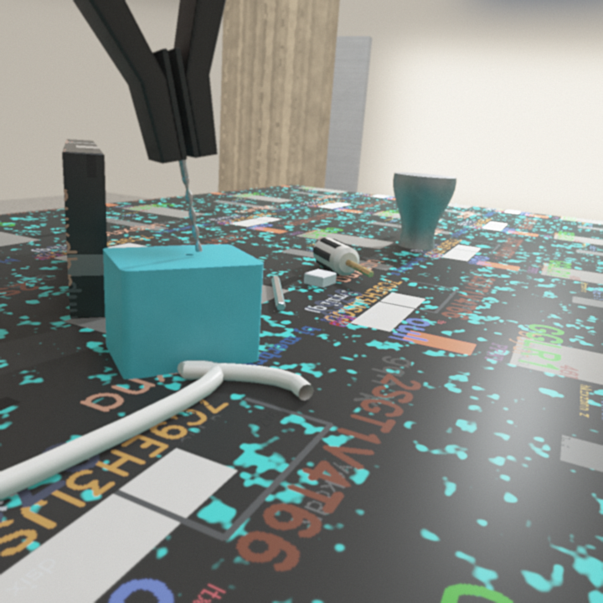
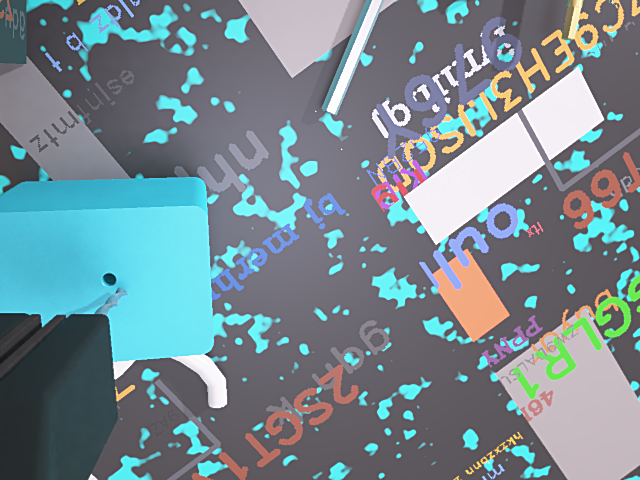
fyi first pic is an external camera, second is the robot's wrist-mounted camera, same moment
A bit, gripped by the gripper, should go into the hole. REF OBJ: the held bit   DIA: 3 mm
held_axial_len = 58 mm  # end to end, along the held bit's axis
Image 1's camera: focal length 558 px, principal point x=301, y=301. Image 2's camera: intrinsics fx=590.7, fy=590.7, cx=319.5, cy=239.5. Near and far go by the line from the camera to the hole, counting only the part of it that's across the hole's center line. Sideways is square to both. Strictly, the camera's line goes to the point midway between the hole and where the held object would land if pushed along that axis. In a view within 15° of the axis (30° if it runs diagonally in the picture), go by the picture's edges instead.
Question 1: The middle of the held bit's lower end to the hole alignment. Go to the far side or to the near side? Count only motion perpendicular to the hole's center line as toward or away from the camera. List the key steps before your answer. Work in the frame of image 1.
Image 1: leading end at x=199, y=251, hole at x=189, y=254
Image 2: leading end at x=123, y=291, hole at x=108, y=279
Let g be the gap along the axis, d the offset away from image 1's camera, and s the offset to the right in image 1
s ≈ 4.2 mm
In image 1 it looks 1.5 mm out along the axis: 0.98 g + 0.22 d = 1.5
In image 2 it looks 1.5 mm out along the axis: 0.36 g - 0.93 d - 0.13 s = 1.5
Solving: g = 1.9 mm, d = -1.5 mm
Answer: Far side
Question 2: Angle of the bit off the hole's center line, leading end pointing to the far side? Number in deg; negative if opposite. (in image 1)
3
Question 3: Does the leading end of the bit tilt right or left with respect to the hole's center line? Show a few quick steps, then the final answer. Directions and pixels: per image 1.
Leading end at x=199, y=251
30 mm back along its center line: x=186, y=182
If it were straight, that would be at x=200, y=181
The difference has a component of 14.2 px left
At about 2.45 px/mm, that's 14.2 / 2.45 = 5.8 mm
Its rear end leans asin(5.8 / 30) = 11° that way, so its leading end points right
Answer: Right
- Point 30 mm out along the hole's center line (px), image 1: x=190, y=184
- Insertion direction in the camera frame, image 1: [-0.07, 0.96, 0.29]
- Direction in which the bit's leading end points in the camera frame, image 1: [0.11, 0.92, 0.37]
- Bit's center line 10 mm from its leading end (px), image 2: x=109, y=305
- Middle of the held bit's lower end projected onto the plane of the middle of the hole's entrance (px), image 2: x=123, y=288
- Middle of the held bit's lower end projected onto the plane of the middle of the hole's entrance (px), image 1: x=198, y=255
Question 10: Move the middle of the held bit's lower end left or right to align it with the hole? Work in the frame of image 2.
Left
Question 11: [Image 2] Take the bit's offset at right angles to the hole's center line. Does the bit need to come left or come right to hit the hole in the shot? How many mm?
Left, 4.3 mm
